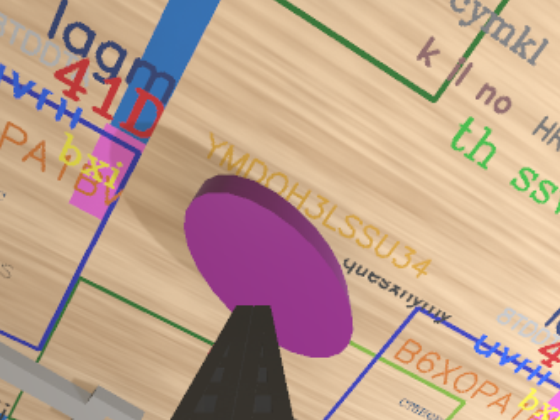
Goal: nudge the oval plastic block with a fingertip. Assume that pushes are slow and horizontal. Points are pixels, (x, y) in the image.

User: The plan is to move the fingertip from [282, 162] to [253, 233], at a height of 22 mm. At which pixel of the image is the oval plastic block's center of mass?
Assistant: [273, 267]

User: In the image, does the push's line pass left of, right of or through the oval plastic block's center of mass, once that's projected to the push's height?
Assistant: Left of it

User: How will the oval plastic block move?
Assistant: It slides, and turns counterclockwise by about 15° (seen from above).
